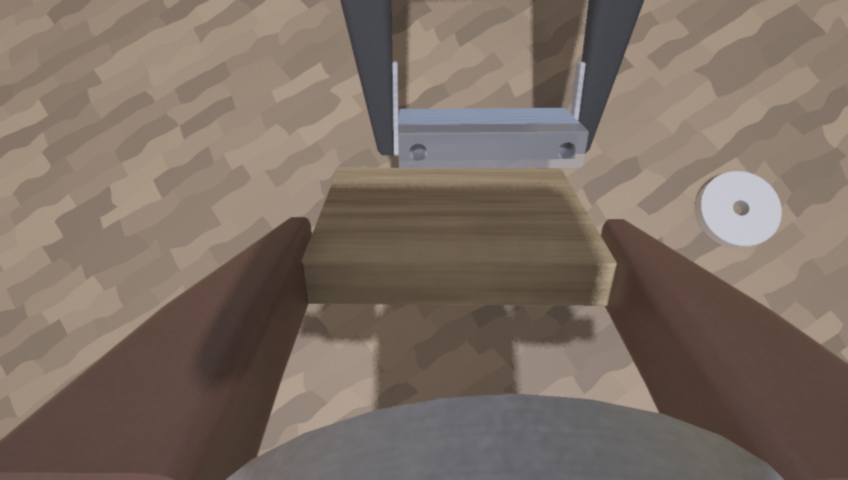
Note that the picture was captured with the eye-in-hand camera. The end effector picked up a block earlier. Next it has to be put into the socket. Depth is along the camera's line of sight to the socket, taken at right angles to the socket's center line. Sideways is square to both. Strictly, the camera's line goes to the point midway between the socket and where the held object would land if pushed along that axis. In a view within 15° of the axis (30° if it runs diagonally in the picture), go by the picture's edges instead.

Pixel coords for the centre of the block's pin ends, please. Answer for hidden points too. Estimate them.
(448, 173)
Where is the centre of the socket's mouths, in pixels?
(493, 151)
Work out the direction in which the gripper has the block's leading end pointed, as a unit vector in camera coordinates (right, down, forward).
[0.01, -0.50, 0.86]
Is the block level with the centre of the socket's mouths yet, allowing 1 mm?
no
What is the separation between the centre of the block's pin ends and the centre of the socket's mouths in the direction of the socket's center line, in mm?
16.7 mm
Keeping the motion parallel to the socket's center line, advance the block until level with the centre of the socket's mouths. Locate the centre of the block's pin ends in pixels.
(443, 153)
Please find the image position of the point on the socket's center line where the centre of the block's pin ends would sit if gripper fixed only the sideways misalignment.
(502, 171)
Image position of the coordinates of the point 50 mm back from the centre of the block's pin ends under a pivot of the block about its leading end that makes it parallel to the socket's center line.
(469, 268)
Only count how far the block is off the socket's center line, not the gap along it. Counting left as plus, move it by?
-14.7 mm
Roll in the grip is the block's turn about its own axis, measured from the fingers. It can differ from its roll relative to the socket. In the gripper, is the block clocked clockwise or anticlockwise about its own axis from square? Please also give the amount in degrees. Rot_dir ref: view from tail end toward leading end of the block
0 deg
